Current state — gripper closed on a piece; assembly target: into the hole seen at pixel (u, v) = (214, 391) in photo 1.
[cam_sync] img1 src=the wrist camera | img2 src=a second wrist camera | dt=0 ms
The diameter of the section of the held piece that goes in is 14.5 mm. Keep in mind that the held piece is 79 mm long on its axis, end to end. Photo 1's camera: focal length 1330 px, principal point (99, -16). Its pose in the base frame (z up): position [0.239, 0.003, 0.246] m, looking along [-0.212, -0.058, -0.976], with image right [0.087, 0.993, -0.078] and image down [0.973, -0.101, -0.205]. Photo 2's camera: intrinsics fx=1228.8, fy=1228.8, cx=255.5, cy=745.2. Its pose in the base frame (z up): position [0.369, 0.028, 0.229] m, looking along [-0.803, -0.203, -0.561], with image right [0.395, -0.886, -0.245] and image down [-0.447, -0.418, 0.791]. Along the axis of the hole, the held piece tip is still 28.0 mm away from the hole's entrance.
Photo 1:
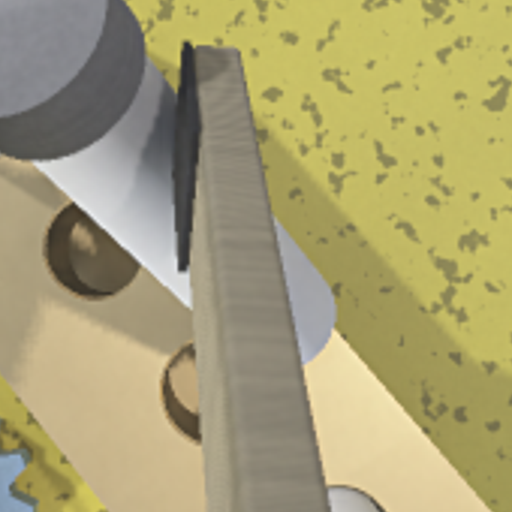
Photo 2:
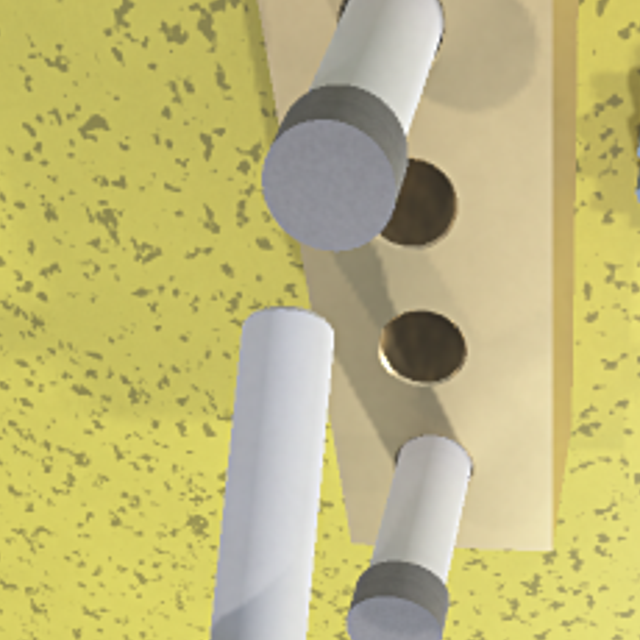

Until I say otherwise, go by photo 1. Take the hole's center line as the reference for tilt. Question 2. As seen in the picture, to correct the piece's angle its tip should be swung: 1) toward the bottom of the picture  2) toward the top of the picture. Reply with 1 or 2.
2
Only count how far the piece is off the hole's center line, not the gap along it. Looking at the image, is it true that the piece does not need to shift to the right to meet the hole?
Yes
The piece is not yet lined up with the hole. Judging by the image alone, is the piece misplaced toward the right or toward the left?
Toward the right
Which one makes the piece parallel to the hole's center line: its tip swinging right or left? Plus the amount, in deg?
Left, 19 deg
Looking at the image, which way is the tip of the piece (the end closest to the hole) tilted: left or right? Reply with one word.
right
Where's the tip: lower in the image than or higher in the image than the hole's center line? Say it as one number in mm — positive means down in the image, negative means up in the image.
-11.6
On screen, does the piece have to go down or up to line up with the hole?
Down
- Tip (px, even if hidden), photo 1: (282, 317)
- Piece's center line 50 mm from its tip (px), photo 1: (138, 161)
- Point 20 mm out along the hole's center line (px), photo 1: (215, 404)
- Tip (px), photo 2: (288, 326)
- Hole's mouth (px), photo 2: (408, 205)
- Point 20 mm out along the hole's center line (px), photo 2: (385, 276)
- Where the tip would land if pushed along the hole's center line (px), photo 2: (326, 227)
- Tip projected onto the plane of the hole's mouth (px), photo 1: (272, 310)
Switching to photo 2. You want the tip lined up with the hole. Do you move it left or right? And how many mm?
Right, 11.6 mm
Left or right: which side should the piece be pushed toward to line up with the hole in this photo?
right
